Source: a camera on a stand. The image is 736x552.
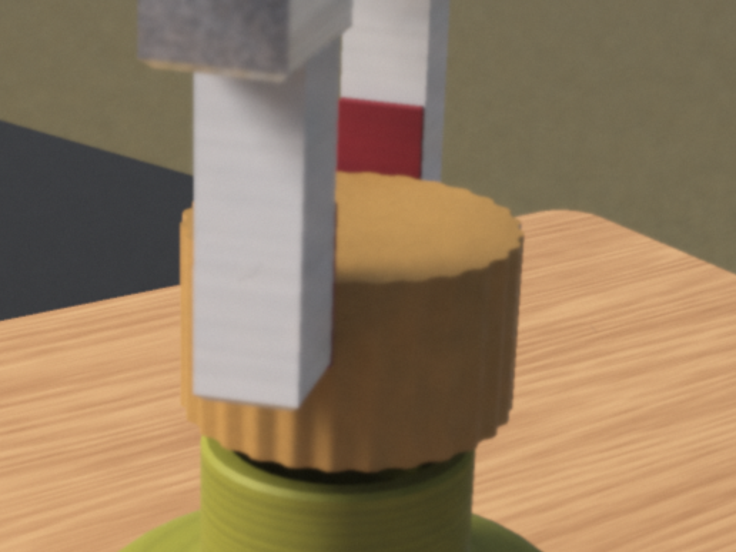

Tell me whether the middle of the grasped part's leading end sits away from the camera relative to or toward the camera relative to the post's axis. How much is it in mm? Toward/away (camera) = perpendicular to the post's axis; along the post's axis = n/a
0 mm

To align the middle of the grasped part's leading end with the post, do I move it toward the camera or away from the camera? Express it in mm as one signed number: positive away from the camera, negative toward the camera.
0

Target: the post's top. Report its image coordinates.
(340, 433)

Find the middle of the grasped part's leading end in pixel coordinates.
(348, 397)

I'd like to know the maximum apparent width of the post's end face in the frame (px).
263 px

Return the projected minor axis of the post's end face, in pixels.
113 px

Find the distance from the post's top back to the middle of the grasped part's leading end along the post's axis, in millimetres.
5 mm

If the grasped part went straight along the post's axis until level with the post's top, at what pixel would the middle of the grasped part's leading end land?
(347, 435)
